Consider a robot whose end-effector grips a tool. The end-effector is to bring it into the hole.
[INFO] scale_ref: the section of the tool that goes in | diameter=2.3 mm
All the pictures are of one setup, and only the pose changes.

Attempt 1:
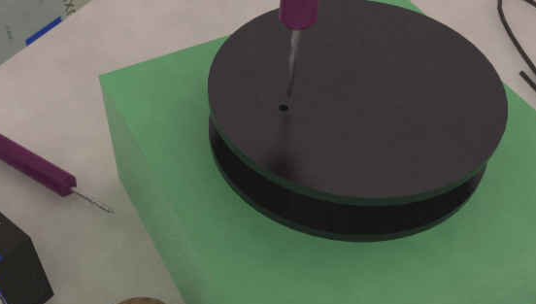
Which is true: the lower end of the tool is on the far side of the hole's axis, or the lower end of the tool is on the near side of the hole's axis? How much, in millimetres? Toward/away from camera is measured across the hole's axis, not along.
1.4 mm to the far side
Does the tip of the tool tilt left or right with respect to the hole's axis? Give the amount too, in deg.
0°
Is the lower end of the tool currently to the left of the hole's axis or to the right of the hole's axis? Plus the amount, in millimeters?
1.3 mm right
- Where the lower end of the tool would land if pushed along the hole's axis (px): (287, 105)
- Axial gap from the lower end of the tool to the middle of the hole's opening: 3.0 mm

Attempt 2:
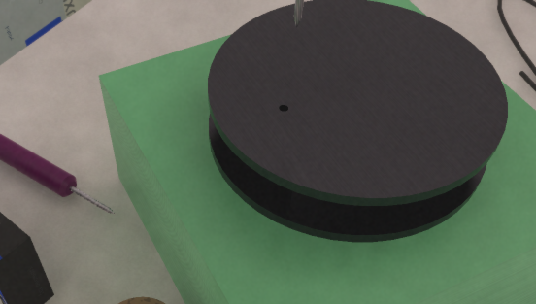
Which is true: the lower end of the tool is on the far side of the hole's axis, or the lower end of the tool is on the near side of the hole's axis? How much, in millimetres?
1.7 mm to the far side
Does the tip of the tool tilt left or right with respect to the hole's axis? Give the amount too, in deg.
0°
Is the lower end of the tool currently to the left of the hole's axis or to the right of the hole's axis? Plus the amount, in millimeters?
1.4 mm right
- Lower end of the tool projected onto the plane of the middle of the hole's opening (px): (288, 104)
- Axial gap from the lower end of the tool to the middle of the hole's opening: 29.3 mm

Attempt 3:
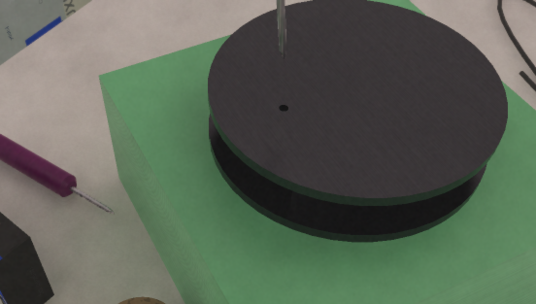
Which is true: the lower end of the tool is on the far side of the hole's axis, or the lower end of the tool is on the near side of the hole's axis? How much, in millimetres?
0.5 mm to the near side
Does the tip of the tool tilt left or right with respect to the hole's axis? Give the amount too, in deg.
7° right
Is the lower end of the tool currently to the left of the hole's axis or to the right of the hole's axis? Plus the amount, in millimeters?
1.5 mm left
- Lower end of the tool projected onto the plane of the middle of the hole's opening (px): (278, 108)
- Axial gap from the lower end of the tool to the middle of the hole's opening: 19.7 mm

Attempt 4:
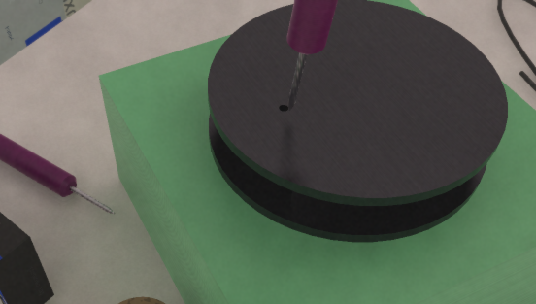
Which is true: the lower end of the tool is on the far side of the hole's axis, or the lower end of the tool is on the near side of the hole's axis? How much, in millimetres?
4.1 mm to the near side
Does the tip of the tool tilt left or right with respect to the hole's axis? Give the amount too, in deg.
5° left
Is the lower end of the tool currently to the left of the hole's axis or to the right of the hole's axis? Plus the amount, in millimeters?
1.9 mm right
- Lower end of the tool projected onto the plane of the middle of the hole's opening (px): (288, 117)
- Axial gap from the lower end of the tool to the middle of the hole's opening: 2.9 mm

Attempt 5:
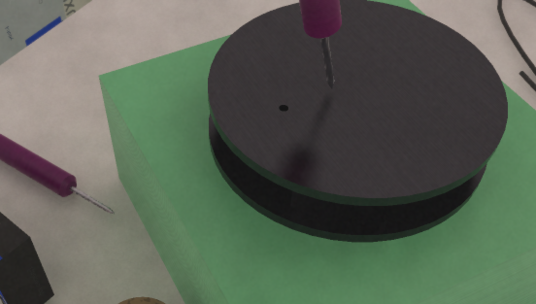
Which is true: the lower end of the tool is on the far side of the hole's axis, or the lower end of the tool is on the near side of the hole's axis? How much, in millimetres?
10.6 mm to the far side
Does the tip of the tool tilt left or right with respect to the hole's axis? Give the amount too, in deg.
13° right
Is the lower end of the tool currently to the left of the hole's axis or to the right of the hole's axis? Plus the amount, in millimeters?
14.5 mm right
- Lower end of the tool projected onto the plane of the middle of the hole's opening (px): (331, 91)
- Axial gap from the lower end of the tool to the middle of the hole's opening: 1.2 mm

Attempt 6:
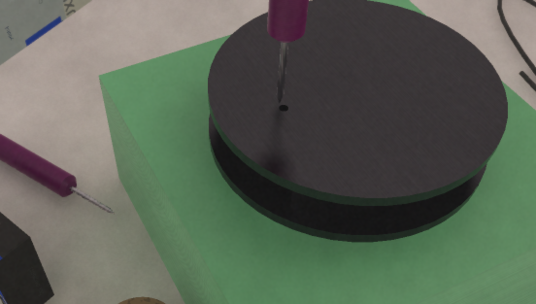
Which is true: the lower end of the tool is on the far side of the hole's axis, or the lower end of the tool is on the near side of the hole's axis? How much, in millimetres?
1.7 mm to the far side
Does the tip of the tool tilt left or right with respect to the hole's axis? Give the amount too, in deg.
0°
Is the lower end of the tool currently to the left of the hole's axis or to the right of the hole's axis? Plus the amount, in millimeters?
1.6 mm left
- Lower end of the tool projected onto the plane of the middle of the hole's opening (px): (279, 104)
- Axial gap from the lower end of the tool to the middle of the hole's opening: 0.6 mm

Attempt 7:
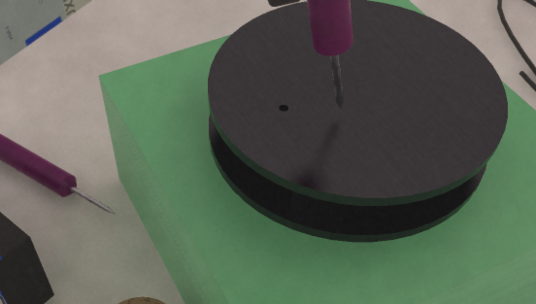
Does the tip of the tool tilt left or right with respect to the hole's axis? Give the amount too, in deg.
12° right
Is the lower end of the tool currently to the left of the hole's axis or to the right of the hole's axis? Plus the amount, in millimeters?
17.8 mm right
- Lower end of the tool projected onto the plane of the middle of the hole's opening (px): (339, 114)
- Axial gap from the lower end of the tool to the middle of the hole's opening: 2.6 mm

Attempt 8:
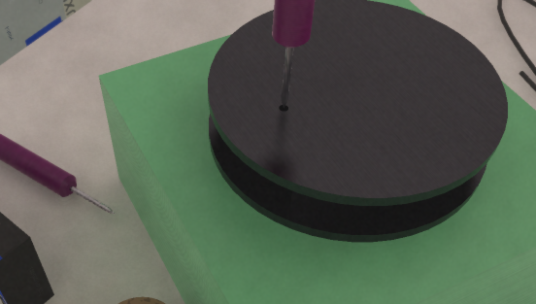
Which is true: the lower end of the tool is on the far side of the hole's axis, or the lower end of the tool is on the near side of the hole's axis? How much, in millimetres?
0.0 mm
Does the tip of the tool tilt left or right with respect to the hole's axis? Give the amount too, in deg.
0°
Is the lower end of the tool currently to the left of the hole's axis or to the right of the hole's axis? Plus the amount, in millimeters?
0.0 mm
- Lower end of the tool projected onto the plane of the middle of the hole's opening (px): (283, 108)
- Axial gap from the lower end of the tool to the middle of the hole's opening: 0.2 mm
